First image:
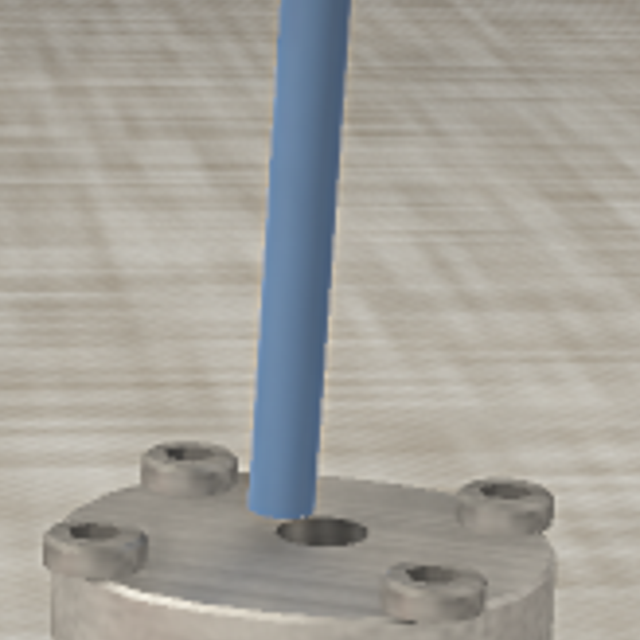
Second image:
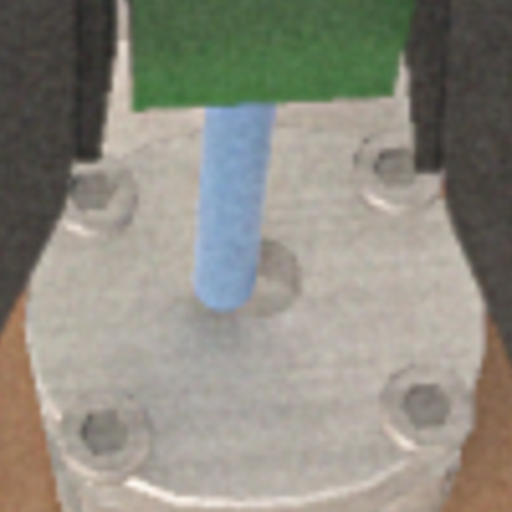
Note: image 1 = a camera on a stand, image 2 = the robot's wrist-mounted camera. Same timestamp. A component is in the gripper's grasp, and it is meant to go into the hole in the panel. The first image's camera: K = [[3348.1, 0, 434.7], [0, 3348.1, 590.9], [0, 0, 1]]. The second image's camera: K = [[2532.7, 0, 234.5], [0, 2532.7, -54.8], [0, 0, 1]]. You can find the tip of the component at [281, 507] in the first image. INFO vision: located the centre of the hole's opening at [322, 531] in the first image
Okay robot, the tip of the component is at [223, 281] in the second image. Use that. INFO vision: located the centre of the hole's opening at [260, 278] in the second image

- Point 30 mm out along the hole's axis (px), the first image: [335, 88]
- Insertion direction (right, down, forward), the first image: [-0.04, 0.94, 0.33]
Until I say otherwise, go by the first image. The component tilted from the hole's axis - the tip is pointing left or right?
Left
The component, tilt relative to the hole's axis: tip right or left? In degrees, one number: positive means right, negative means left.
-2
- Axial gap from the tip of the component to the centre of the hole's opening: 1.6 mm
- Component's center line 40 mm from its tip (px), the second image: [249, 21]
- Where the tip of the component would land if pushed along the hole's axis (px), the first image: [280, 530]
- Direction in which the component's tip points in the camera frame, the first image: [-0.08, 0.93, 0.35]
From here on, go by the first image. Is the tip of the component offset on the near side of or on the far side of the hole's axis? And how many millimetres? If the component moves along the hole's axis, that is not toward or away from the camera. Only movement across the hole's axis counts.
Far side, 0.1 mm
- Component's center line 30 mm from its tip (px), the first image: [311, 65]
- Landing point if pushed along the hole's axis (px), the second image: [224, 289]
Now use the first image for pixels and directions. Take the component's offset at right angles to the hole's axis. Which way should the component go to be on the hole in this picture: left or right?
right
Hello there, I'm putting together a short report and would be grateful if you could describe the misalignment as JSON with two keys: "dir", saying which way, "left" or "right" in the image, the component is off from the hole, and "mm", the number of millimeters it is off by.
{"dir": "left", "mm": 2.8}
